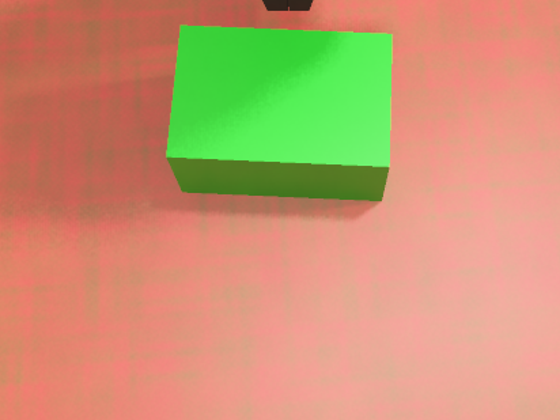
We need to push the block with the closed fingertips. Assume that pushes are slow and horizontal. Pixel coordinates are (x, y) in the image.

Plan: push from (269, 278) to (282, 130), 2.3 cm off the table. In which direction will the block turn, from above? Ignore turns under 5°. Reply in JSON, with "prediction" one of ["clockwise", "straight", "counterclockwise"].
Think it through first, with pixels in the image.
In the image, it goes mostly up.
The center of mass is at (283, 115). Projected to the push's height, it's at (282, 103).
The push's line passes through the center of mass.
Pushing up, through the center of mass, slides it with almost no turn.
Answer: {"prediction": "straight"}
